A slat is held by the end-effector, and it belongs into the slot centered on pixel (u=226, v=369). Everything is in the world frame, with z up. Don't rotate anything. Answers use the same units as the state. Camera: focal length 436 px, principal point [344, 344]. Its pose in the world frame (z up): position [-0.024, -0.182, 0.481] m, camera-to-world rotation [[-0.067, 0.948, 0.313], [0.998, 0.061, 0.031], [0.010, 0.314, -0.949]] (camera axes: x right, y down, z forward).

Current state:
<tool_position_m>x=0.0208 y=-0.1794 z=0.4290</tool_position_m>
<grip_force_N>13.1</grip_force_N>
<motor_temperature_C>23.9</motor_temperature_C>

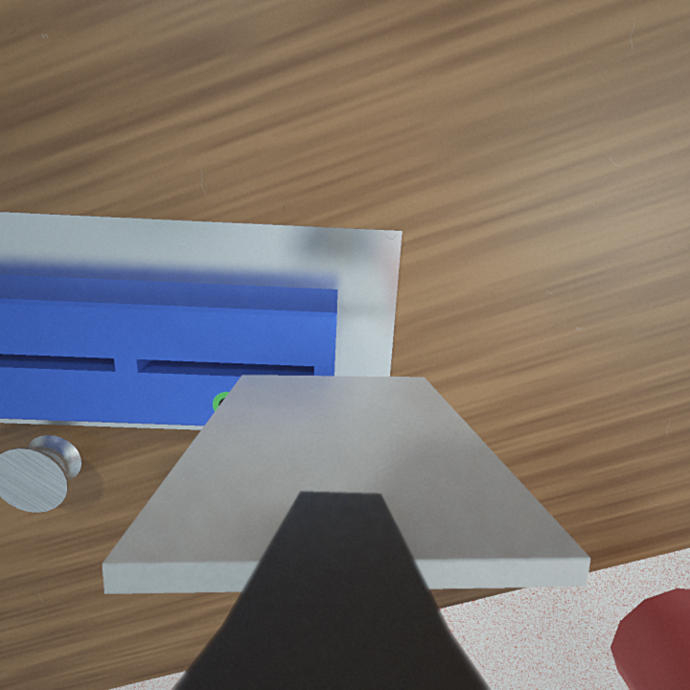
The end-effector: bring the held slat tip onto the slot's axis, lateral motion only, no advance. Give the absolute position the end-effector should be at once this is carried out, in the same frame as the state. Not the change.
x=0.0217 y=-0.2170 z=0.4290
